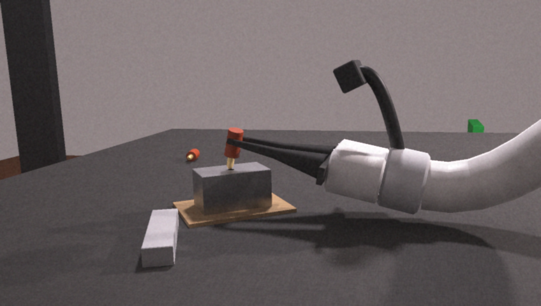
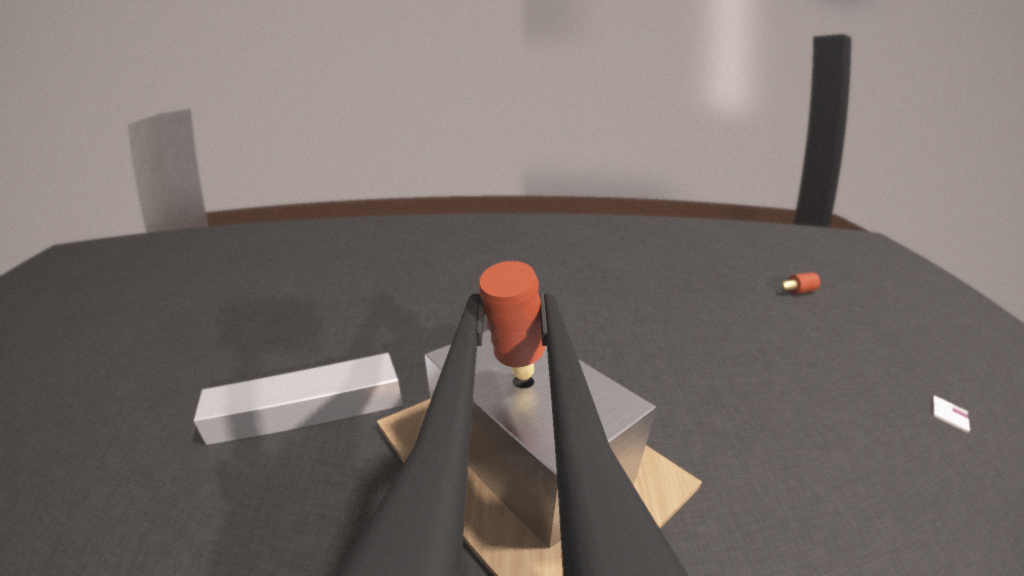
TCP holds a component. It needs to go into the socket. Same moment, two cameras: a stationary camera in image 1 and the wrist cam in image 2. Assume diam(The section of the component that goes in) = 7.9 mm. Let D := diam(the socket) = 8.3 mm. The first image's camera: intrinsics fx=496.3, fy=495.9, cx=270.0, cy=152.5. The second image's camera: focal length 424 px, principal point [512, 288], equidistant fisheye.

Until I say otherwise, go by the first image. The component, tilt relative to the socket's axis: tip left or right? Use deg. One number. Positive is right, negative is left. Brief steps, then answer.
Tip at [229, 168]
30 mm back along its center line: [233, 144]
If it were straight, that would be at [228, 142]
The difference has a component of 5.1 px right
At about 0.88 px/mm, that's 5.1 / 0.88 = 5.8 mm
Its top leans asin(5.8 / 30) = 11° that way, so its tip points left
=> -11

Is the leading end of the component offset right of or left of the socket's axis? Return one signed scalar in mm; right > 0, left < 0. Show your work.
Tip at [229, 168], socket at [230, 169]
Gap along the axis ≈ 1.5 mm
Pushed straight in, it lands at [229, 169]
Its miss has a component of 1.3 px left
Scale that way ≈ 0.87 px/mm
Offset = 1.3 / 0.87 = 1.5 mm
=> -1.5

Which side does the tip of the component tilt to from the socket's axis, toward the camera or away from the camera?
away

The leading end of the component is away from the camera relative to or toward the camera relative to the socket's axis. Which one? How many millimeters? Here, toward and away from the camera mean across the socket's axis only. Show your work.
The first image: tip at [229, 168], socket at [230, 169]
The second image: tip at [524, 375], socket at [523, 381]
Let g be the gap along the axis, d the offset away from the first image's camera, and s the offset to the right in the first image
s ≈ -1.5 mm
In the first image it looks 1.7 mm out along the axis: 0.98 g + 0.21 d = 1.7
In the second image it looks 0.3 mm across the axis (right is positive): 0.92 d + 0.4 s = 0.3
Solving: g = 1.5 mm, d = 1.0 mm
=> away, 1.0 mm

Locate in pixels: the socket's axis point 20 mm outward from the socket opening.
[230, 152]

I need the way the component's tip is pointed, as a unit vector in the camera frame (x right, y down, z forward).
[-0.19, 0.91, 0.37]

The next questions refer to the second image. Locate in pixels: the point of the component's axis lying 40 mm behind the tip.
[510, 296]

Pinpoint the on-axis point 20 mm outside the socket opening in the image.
[524, 336]

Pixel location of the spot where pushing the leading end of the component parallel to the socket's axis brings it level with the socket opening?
[524, 378]

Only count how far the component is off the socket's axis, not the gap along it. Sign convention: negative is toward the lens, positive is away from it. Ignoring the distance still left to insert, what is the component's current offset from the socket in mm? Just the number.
1.8

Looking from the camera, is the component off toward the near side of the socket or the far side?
Far side
